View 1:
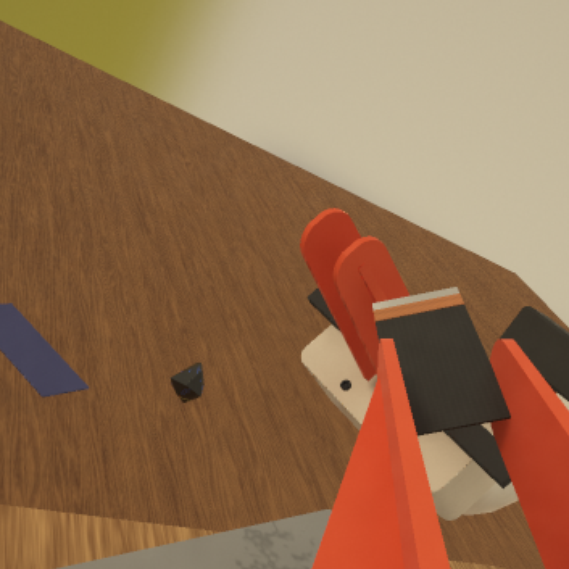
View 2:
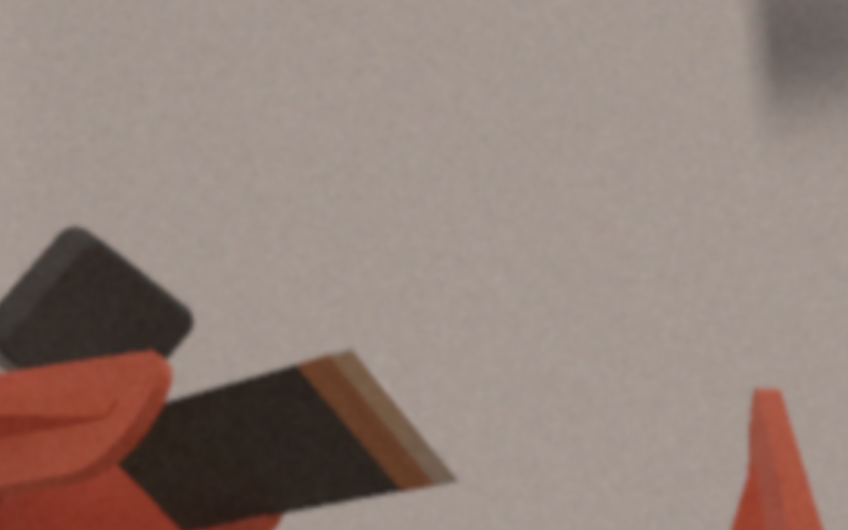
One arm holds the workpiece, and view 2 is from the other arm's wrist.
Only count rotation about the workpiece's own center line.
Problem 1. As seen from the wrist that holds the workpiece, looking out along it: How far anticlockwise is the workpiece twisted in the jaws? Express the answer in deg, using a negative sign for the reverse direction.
12
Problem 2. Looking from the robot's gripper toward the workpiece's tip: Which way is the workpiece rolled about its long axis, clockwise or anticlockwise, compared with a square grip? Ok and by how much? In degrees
anticlockwise, 12 degrees
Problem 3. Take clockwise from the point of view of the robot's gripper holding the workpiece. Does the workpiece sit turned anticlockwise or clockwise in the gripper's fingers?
anticlockwise
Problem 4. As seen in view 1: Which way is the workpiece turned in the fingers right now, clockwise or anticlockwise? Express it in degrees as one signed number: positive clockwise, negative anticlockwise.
-12
